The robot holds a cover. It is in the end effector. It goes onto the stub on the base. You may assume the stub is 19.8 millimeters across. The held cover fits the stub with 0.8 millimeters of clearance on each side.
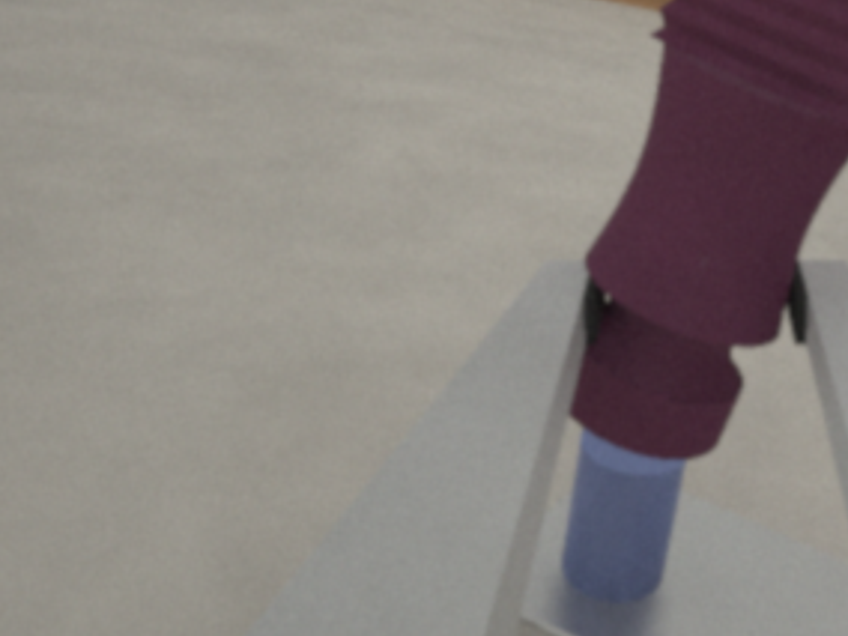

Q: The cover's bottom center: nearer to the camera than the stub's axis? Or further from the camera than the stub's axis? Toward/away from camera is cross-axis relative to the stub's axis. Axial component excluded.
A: nearer
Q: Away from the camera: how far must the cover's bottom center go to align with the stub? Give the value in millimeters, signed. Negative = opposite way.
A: +14.9
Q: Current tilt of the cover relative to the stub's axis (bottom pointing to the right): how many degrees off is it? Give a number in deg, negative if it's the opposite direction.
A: -11
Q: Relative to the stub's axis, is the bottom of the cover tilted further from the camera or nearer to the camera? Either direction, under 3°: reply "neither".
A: neither
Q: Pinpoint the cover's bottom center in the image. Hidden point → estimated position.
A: (637, 406)
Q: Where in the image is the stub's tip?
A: (634, 443)
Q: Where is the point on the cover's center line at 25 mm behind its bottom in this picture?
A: (692, 270)
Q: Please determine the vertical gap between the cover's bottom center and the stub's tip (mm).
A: 16.1 mm
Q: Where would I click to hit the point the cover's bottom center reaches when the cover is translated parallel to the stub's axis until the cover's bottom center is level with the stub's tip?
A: (622, 489)
